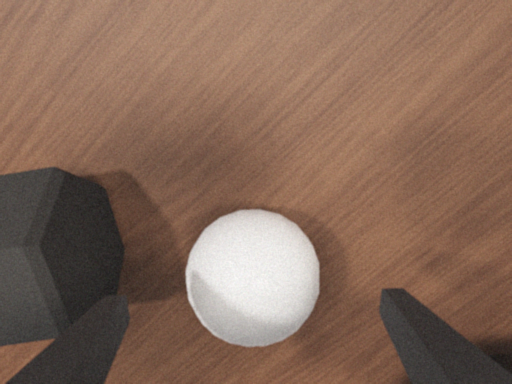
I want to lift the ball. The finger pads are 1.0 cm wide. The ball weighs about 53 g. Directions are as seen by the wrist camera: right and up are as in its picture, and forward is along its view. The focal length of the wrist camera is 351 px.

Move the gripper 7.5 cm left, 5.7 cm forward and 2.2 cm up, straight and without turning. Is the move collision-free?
No
